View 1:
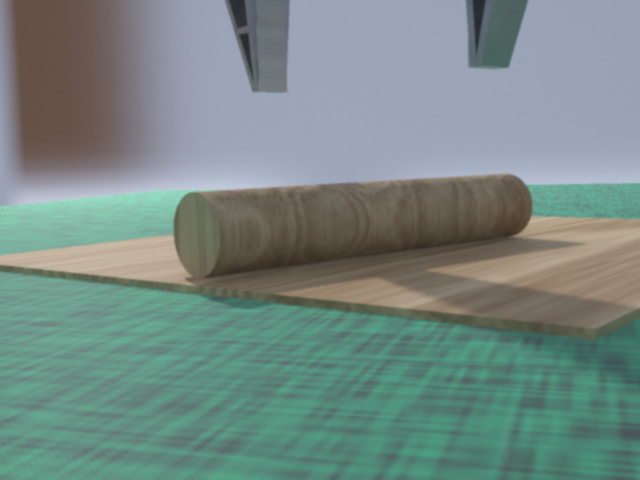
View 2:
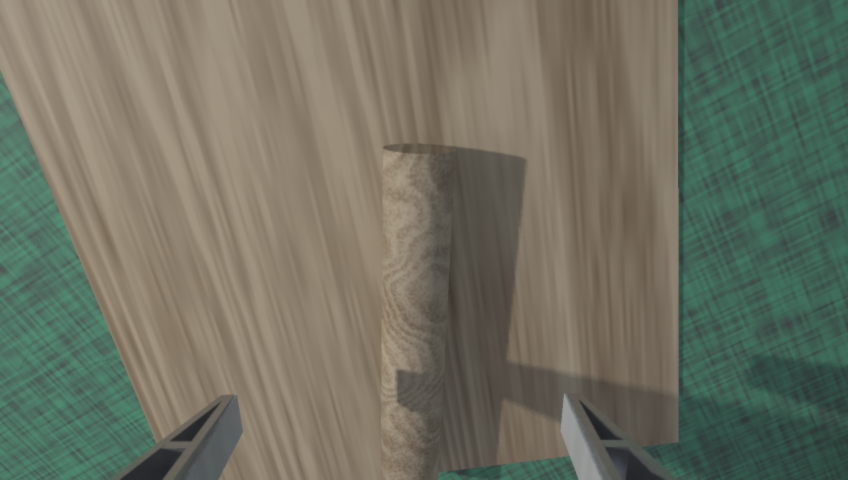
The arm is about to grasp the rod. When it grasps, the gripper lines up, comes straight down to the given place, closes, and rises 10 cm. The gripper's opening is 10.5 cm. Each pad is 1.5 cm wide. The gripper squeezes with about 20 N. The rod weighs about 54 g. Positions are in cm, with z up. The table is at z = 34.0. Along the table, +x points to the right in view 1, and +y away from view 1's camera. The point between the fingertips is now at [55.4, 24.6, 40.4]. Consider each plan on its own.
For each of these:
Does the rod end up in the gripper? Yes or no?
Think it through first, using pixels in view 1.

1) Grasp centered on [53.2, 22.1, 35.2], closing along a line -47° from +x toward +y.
Open fingertips: [217, 223] and [424, 237]
Their height above the table: 1.2 cm
Way in: clear.
The fingers overlap it by 1.5 cm from their tips.
Width at the pads: 2.7 cm
Once gripped, the pads press on it head-on.
Weight: about 54 g
Center of mass: [375, 217], 3.4 cm horizontally from the middle of where it's gripped
The pads can hold that.
Answer: Yes

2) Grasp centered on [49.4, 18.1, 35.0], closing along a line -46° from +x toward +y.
Open fingertips: [90, 242] and [297, 265]
Their height above the table: 1.0 cm
Way in: clear.
Between the pads: nothing. They close 0.3 cm to the side of it.
Answer: No
